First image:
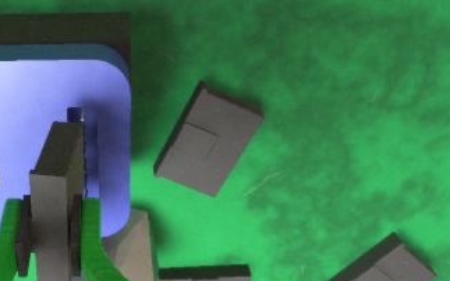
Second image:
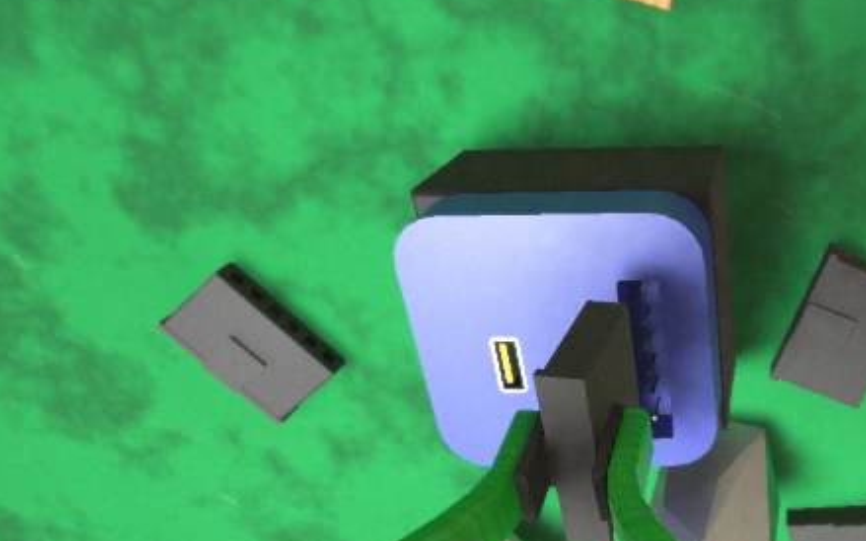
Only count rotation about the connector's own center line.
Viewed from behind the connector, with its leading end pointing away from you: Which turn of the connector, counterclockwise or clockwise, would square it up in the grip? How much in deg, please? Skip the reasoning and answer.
Counterclockwise, 2°

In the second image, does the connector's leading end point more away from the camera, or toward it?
Away

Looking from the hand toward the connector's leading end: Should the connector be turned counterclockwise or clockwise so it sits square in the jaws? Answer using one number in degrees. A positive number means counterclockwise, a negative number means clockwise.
+2
